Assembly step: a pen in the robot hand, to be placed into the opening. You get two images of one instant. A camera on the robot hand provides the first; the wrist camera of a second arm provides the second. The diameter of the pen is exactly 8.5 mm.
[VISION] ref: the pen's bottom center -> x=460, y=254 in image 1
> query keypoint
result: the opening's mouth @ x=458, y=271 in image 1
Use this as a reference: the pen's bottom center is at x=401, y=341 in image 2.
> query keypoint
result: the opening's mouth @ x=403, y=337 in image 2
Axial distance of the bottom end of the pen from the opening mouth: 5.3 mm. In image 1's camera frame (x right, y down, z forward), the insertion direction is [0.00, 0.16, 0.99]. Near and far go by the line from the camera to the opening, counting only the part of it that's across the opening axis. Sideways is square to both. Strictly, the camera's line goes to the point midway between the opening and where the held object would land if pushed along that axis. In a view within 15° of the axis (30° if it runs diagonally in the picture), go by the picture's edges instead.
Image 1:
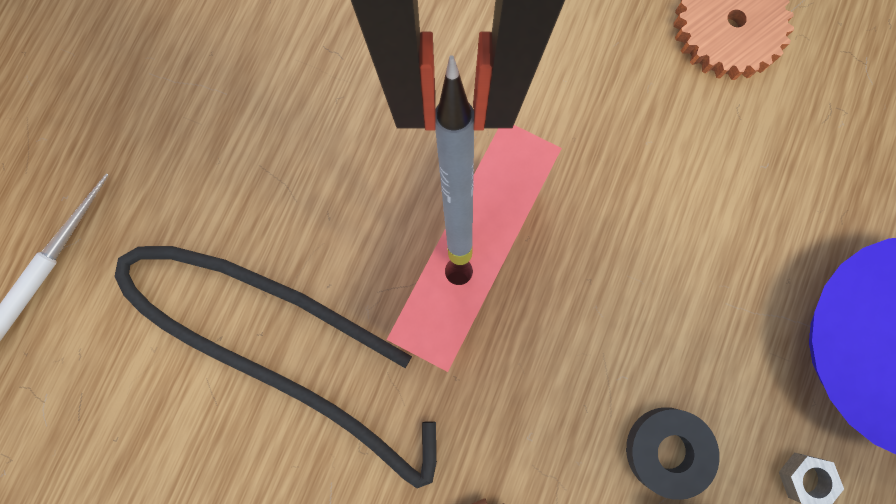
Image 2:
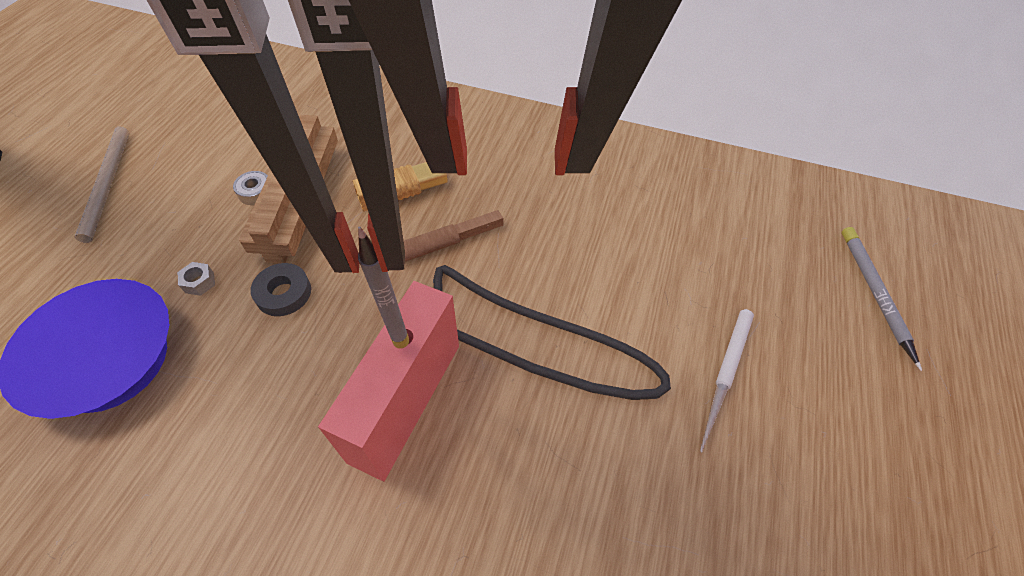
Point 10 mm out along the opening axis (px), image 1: x=459, y=267
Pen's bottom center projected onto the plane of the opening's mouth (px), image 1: x=459, y=256

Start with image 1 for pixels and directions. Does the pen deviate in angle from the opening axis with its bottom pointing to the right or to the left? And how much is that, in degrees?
Right, 2 degrees
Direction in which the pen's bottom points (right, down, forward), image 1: [0.03, 0.32, 0.95]
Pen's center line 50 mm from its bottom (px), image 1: x=457, y=197

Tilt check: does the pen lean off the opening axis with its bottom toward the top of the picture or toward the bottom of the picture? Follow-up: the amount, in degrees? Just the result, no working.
Down, 10 degrees

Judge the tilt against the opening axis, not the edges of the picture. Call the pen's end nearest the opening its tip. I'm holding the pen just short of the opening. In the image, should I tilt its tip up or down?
Up
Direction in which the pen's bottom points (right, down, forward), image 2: [-0.05, 0.42, 0.91]

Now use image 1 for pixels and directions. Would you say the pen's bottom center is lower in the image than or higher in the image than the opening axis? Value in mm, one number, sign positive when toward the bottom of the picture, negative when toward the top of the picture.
-5.3

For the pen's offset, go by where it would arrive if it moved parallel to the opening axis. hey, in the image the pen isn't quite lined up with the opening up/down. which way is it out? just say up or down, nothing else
up
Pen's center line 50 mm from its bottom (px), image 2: x=387, y=302
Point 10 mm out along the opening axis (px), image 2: x=400, y=327
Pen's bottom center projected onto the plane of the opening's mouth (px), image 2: x=402, y=346
